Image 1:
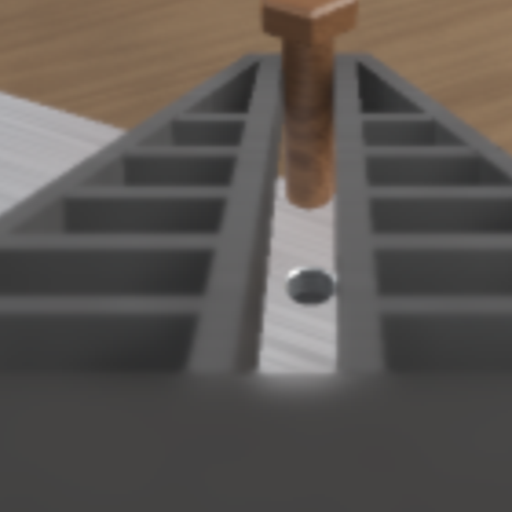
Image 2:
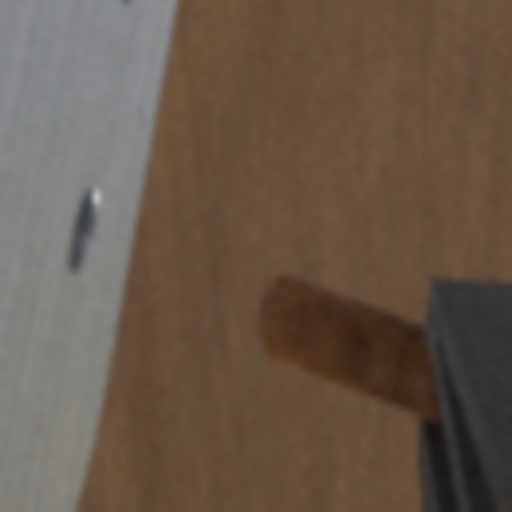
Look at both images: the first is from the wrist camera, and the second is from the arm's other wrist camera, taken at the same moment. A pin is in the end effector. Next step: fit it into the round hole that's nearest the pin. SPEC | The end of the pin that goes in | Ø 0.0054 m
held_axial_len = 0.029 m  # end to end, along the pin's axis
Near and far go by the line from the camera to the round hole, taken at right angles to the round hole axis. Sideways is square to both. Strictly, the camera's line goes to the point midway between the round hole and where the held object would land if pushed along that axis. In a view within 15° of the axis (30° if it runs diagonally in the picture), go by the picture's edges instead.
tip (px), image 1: (309, 196)
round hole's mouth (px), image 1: (310, 285)
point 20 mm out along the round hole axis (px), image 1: (309, 155)
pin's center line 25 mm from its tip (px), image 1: (307, 17)
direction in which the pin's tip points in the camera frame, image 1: [0.00, 0.84, 0.54]
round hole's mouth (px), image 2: (84, 229)
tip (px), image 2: (265, 311)
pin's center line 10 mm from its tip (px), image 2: (393, 358)
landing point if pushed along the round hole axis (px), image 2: (74, 245)
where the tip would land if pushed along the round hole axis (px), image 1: (310, 299)

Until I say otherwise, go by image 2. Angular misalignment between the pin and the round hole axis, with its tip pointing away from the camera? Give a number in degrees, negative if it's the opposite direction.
2

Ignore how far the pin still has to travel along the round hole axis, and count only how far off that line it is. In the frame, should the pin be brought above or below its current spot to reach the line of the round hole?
Above

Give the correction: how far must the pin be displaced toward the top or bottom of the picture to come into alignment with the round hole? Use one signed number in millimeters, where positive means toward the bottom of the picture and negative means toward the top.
-1.2 mm

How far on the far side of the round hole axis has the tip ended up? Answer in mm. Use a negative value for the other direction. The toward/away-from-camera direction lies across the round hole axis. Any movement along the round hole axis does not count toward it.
-1.8

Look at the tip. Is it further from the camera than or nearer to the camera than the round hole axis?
nearer
